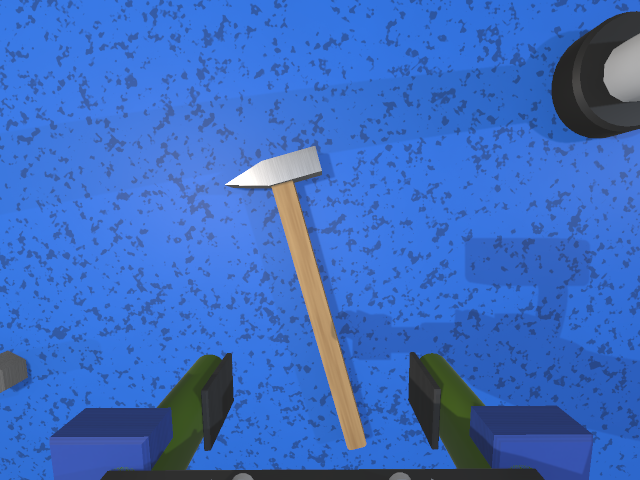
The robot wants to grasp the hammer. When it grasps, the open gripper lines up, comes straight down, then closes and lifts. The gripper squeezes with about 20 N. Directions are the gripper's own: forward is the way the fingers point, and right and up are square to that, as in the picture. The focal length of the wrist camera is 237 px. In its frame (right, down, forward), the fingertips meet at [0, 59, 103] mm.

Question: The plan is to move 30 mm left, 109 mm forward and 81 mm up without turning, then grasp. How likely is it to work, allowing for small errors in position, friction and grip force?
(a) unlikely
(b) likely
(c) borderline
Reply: b

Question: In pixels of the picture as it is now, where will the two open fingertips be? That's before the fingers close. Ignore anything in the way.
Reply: [240, 202] and [329, 202]

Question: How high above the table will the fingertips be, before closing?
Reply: 12 mm
